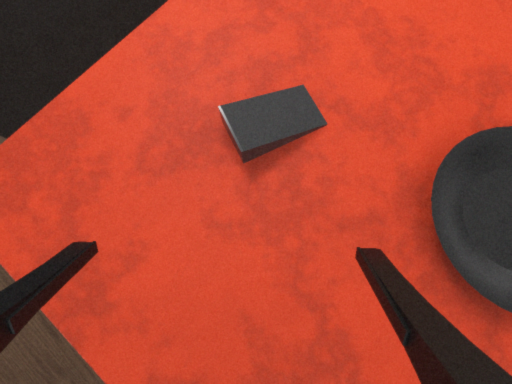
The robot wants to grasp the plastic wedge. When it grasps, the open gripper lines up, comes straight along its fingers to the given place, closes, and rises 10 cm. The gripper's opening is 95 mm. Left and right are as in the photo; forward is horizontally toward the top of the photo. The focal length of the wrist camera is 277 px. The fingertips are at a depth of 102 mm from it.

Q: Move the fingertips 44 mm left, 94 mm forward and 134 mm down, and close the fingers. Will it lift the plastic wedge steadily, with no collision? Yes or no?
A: No

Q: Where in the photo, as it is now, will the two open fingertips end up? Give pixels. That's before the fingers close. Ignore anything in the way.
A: [147, 152] and [250, 154]

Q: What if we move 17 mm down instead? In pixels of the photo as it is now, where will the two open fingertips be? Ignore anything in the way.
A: [120, 248] and [342, 253]

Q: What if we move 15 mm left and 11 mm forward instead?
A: [61, 216] and [311, 221]

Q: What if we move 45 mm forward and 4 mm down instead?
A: [118, 138] and [342, 141]

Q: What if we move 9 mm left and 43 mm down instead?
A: [127, 251] and [311, 255]

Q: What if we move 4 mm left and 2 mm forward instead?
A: [87, 241] and [343, 246]

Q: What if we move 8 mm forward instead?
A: [100, 224] and [353, 229]

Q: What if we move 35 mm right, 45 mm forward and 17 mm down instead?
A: [205, 151] and [409, 154]
